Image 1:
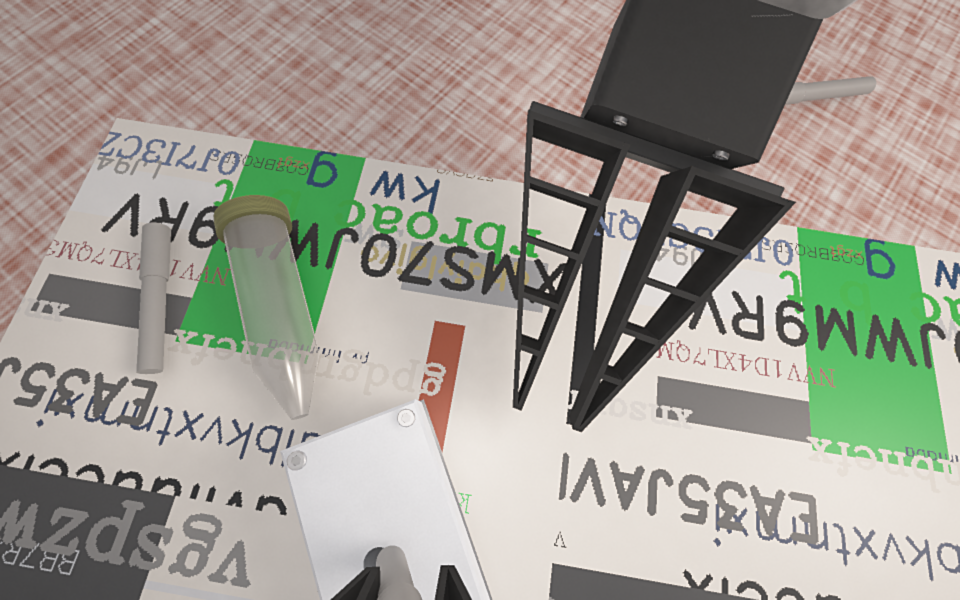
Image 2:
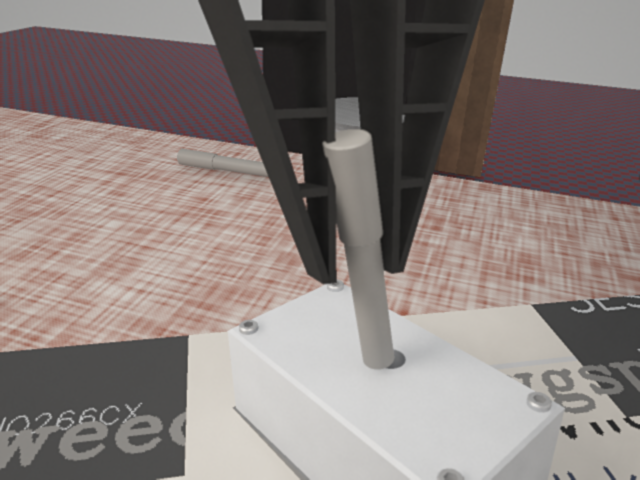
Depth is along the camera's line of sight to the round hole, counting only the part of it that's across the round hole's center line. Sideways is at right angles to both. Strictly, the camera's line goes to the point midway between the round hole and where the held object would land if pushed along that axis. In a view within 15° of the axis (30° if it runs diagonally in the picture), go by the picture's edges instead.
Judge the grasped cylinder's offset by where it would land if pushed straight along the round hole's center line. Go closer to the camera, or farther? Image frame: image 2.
Farther.
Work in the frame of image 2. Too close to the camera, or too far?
Too close.
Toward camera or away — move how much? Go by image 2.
3.2 mm away from the camera.
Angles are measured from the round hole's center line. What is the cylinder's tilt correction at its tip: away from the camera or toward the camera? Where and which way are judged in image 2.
The tip needs 6.1° toward the camera.
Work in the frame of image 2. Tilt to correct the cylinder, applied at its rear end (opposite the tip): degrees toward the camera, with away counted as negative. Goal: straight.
-6.1°
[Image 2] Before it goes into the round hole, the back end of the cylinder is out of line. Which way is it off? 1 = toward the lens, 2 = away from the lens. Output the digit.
1
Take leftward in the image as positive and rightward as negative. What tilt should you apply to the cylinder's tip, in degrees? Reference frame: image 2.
7.7°
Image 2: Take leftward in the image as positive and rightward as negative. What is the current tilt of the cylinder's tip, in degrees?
-7.7°
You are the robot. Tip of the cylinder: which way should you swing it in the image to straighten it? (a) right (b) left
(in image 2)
b
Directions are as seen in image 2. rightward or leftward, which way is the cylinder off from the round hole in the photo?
leftward
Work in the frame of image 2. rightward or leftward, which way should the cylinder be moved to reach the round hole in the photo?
rightward
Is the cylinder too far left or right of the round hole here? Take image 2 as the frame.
left
